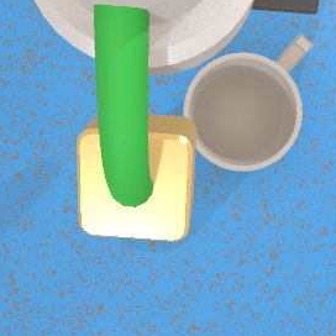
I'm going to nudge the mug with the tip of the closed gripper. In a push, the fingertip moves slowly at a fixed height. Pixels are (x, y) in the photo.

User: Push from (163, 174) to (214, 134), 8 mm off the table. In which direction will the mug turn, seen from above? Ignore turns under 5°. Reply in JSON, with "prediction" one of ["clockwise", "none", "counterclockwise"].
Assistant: {"prediction": "none"}
